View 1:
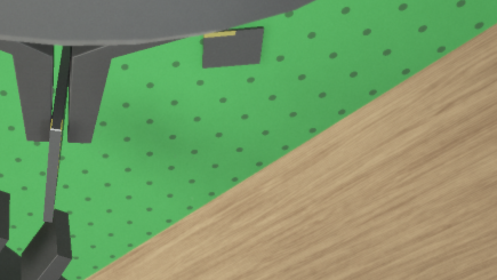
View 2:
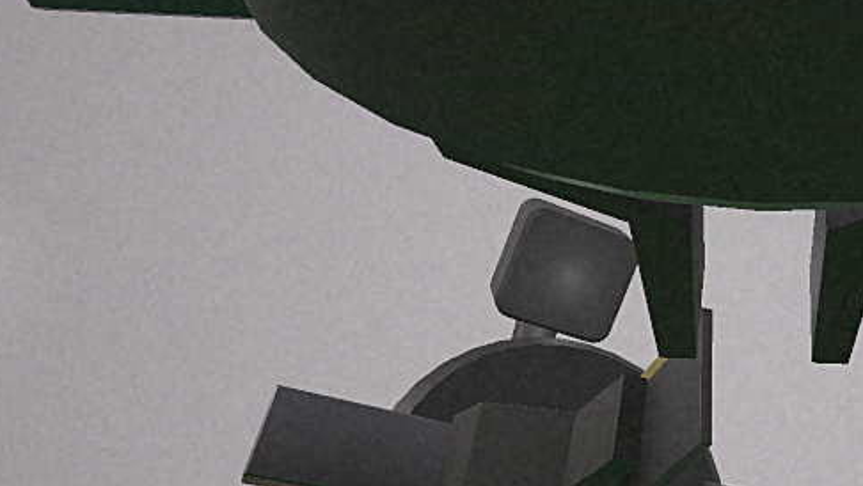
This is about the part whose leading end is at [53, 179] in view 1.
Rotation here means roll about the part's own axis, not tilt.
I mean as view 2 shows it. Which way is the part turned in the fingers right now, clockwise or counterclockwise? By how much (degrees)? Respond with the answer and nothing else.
counterclockwise, 4.2°
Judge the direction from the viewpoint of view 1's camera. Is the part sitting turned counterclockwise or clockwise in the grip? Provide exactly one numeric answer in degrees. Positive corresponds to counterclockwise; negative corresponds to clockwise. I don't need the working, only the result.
-4.2
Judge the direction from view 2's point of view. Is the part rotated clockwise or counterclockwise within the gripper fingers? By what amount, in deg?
counterclockwise, 4.2°
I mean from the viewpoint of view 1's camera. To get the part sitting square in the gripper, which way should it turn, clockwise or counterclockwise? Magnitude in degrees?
counterclockwise, 4.2°
